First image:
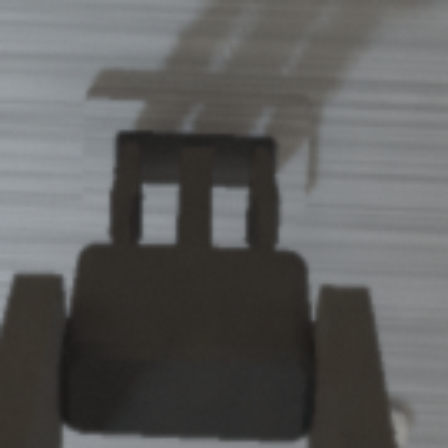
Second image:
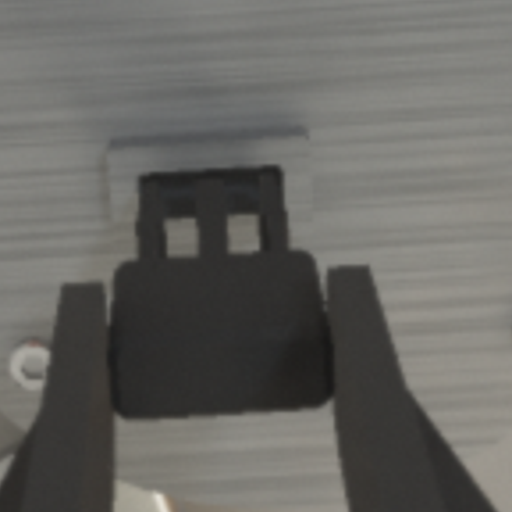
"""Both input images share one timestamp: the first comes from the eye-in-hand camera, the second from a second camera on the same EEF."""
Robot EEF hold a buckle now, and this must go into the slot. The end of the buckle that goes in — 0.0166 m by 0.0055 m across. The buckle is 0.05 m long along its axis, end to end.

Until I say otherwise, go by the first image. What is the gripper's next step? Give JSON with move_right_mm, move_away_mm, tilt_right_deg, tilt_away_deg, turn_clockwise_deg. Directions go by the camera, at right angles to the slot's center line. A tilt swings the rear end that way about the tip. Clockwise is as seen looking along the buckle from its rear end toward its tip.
{"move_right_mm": -0.2, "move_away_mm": -0.1, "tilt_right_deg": 0, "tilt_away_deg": 0, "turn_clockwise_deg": 0}
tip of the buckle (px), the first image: (196, 170)
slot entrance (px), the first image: (195, 160)
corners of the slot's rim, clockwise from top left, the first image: (114, 129), (278, 136), (275, 190), (113, 183)
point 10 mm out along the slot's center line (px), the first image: (193, 196)
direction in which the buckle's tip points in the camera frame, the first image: [0.03, -0.49, 0.87]
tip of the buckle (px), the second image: (210, 200)
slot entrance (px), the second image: (211, 193)
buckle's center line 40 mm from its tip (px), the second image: (219, 336)
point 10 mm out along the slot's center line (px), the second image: (213, 221)
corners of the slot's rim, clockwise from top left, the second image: (136, 173), (283, 164), (285, 212), (139, 221)
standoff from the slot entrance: 3 mm
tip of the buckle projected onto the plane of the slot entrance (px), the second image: (209, 192)
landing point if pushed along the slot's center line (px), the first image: (196, 160)
